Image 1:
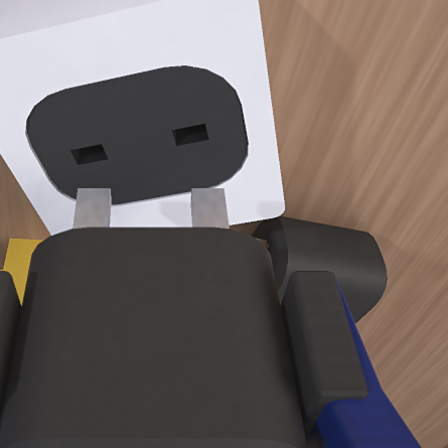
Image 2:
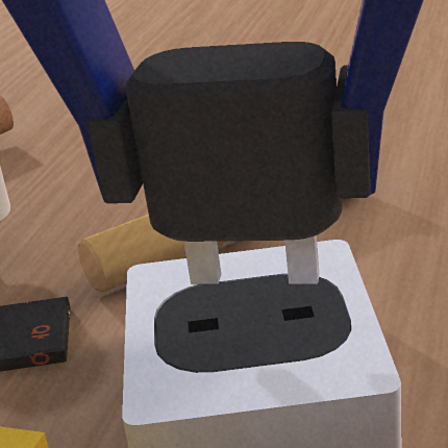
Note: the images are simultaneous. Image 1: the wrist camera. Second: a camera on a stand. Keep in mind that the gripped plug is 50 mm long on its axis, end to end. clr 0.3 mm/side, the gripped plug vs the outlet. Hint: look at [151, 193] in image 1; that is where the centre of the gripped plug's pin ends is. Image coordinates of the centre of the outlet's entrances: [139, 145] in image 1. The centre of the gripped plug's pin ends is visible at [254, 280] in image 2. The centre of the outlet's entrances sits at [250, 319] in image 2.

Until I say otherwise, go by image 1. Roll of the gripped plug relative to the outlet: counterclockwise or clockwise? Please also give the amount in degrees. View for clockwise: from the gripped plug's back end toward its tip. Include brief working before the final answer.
Across its tip, its midline runs from [79, 193] to [222, 193]
Matched to the outlet, that would run from [82, 204] to [222, 181]
So it's rolled about 14° clockwise
Answer: 14 degrees clockwise

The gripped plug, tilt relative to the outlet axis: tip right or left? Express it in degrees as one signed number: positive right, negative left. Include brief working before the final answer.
Tip at [151, 193]
30 mm back along its center line: [151, 337]
If it were straight, that would be at [153, 337]
The difference has a component of 2.8 px left
At about 6.39 px/mm, that's 2.8 / 6.39 = 0.4 mm
Its back end leans asin(0.4 / 30) = 1° that way, so its tip points right
Answer: 1

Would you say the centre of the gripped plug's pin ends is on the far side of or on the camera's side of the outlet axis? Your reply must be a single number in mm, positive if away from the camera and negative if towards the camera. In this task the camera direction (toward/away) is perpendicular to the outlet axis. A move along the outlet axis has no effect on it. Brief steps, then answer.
Image 1: tip at [151, 193], outlet at [139, 145]
Image 2: tip at [254, 280], outlet at [250, 319]
Let g be the gap along the axis, d the offset away from image 1's camera, and s the offset to the right in image 1
s ≈ 2.3 mm
In image 1 it looks 9.5 mm out along the axis: 0.69 g + 0.73 d - 0.01 s = 9.5
In image 2 it looks 8.3 mm out along the axis: 0.82 g - 0.56 d - 0.12 s = 8.3
Solving: g = 11.8 mm, d = 1.9 mm
Answer: 1.9
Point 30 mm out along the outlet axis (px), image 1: [139, 266]
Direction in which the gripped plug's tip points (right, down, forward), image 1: [0.00, -0.69, 0.72]
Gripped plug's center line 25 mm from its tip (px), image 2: [242, 179]
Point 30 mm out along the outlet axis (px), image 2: [238, 203]
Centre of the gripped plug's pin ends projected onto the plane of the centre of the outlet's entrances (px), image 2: [259, 324]
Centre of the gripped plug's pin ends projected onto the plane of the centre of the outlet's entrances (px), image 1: [150, 151]

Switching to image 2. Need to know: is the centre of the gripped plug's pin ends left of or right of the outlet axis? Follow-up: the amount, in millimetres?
1.9 mm right

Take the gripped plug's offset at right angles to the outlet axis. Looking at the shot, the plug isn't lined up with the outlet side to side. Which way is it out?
Right
